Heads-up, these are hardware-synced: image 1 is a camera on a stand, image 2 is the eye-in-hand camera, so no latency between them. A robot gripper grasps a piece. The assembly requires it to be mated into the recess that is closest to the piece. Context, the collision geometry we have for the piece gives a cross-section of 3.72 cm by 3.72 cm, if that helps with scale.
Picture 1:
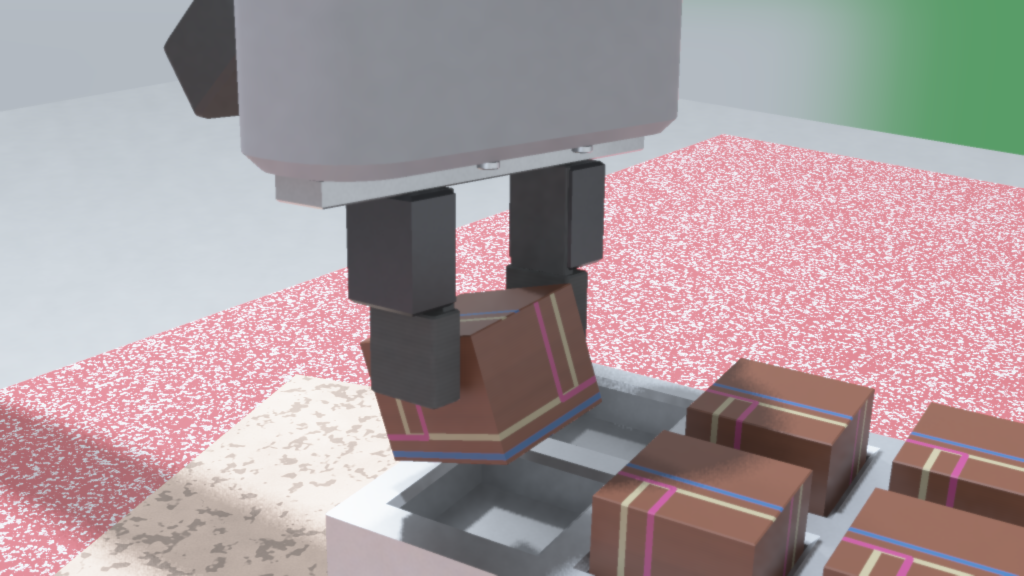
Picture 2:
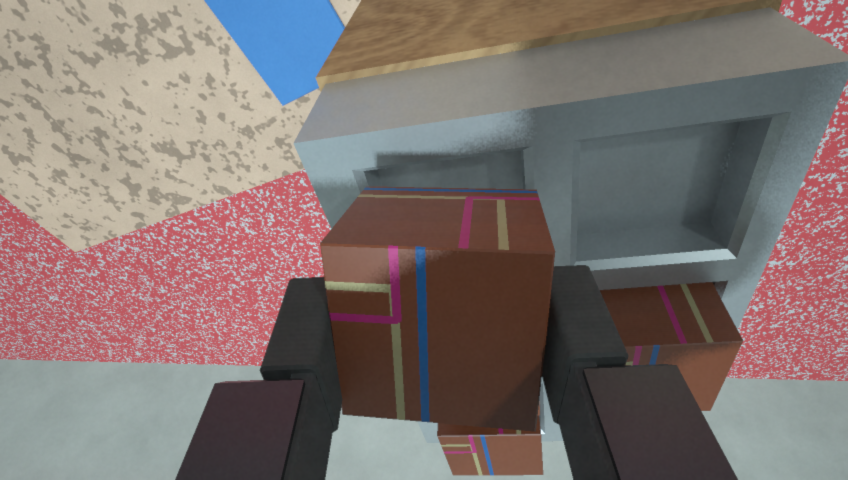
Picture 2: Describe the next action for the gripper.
Swing the piece's back end 4° right and 18° to the far side, pivoting on its leading end. Turn it 8° counterclockwise, as seen from its back end. Shift the piece 1 mm right and 2 mm to the far side. Then slide it straight in.
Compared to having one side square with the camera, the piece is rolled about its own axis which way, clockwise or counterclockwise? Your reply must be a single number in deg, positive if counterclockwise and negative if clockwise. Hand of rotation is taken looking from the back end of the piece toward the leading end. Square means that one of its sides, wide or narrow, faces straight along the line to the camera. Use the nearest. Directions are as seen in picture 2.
9
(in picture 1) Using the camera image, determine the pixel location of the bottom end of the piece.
x=499, y=432
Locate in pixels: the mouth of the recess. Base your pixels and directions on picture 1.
x=506, y=490
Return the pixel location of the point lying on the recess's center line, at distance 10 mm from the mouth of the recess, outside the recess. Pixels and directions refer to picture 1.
x=507, y=454
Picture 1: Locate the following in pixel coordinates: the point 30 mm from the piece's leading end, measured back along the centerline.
x=466, y=316
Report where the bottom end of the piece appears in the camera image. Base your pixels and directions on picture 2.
x=449, y=263
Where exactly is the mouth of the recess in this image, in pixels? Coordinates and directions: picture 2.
x=452, y=226
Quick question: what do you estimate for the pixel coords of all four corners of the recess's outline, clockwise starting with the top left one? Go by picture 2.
x=362, y=175, x=524, y=154, x=530, y=270, x=399, y=281
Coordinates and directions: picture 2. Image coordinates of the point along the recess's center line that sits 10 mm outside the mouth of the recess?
x=452, y=253
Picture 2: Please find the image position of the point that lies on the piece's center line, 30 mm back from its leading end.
x=435, y=341
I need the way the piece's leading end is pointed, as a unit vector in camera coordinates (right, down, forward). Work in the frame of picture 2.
[0.13, -0.41, 0.90]
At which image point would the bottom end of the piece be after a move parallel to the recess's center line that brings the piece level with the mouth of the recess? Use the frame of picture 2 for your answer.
x=451, y=220
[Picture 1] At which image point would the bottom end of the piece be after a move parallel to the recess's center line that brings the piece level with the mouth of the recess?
x=498, y=488
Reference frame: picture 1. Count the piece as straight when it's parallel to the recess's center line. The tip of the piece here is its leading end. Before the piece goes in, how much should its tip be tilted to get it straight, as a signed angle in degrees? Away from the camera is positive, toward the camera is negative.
+10°
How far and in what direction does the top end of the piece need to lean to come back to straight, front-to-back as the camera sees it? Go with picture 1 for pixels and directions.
10° toward the camera
